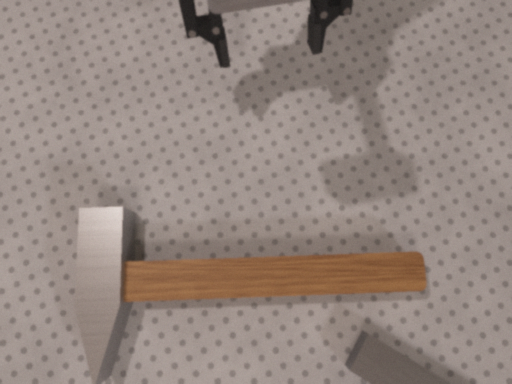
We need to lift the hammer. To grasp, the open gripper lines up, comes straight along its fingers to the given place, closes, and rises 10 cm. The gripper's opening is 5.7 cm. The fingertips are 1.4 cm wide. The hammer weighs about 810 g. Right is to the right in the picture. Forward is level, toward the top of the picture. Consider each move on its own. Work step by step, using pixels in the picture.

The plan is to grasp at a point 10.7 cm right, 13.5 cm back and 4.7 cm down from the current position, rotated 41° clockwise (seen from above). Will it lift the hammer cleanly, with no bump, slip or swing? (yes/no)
Open fingertips: [377, 232] and [444, 272]
Their height above the table: 1.2 cm
Way in: clear.
The fingers overlap it by 1.0 cm from their tips.
They meet a corner or a slope.
That's too steep for friction to hold.
Answer: no

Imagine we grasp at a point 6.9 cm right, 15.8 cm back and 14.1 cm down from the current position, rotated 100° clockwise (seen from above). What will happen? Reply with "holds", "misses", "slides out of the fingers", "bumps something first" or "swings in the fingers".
Open fingertips: [336, 308] and [335, 249]
Their height above the table: -8.2 cm
Way in: a finger hits the table at [426, 240].
Answer: bumps something first
